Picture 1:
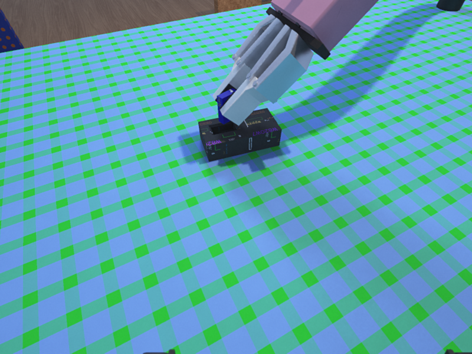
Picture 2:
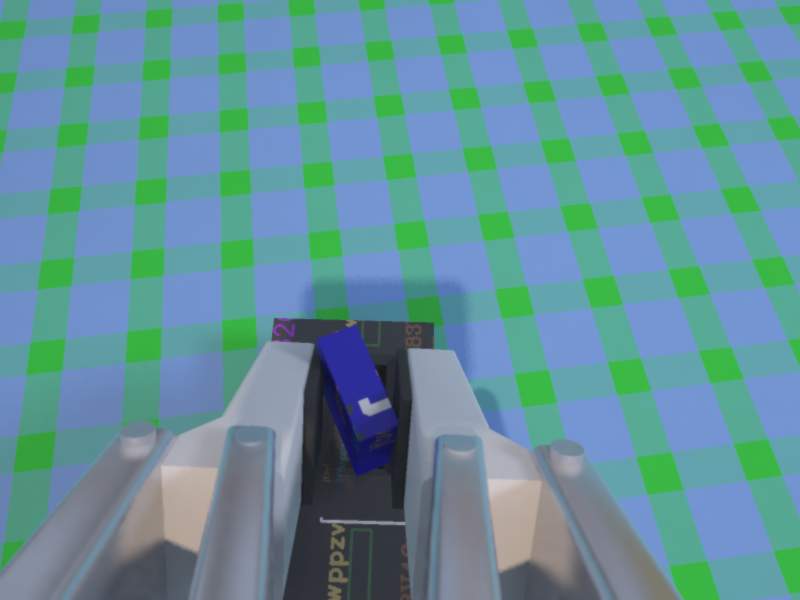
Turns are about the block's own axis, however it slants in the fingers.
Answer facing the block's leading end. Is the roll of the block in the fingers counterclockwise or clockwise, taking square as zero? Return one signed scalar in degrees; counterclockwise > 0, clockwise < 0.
-25
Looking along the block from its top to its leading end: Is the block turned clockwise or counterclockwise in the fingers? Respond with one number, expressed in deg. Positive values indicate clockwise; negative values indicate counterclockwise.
-25
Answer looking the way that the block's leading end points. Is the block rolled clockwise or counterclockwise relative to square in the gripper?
Counterclockwise
